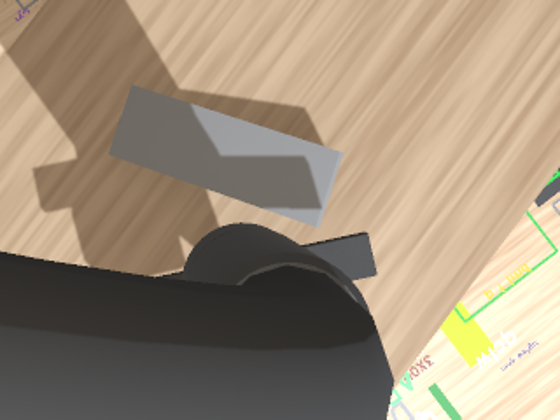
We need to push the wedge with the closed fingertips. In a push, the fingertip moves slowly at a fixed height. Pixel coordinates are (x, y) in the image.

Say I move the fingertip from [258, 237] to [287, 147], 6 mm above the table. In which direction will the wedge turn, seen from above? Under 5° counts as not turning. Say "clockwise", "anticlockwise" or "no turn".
anticlockwise
